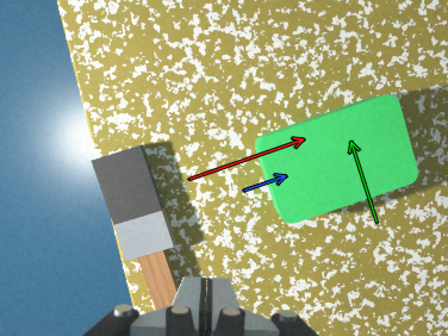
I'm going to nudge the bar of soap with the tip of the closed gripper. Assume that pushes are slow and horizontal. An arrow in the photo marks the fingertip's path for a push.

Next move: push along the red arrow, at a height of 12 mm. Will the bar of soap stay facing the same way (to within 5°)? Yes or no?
No
